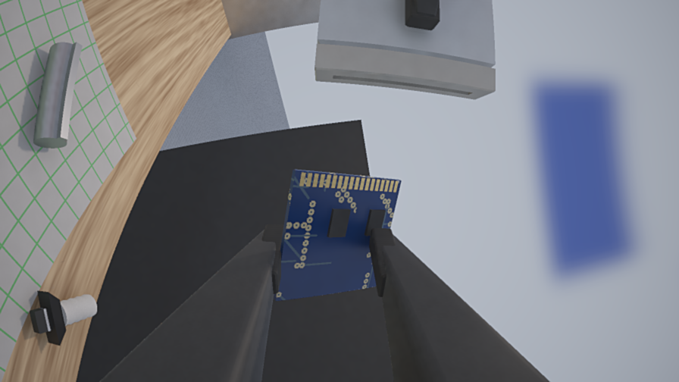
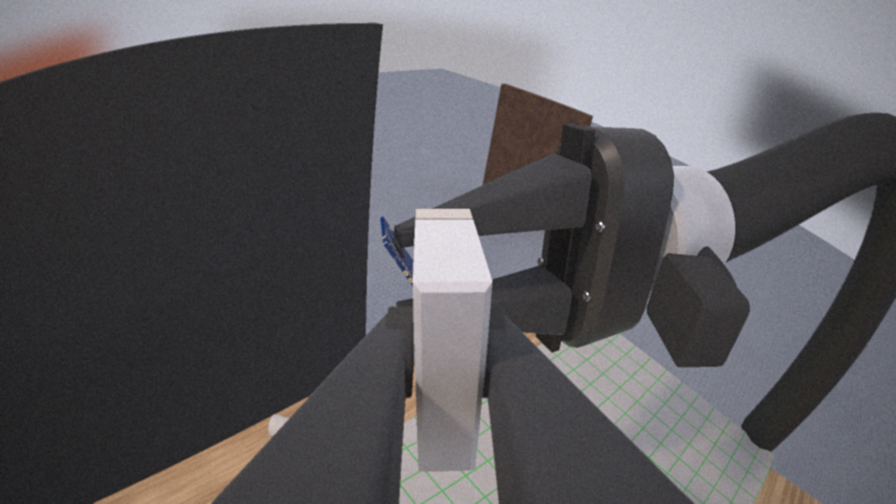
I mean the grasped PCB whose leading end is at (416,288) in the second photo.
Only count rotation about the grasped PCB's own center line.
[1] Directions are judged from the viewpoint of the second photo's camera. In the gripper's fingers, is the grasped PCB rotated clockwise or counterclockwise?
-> counterclockwise
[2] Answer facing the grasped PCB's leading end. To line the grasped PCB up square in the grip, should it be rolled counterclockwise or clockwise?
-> clockwise
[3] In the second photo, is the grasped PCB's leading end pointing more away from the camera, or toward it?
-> toward
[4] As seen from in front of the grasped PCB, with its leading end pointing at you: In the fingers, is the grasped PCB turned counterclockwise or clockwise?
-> counterclockwise
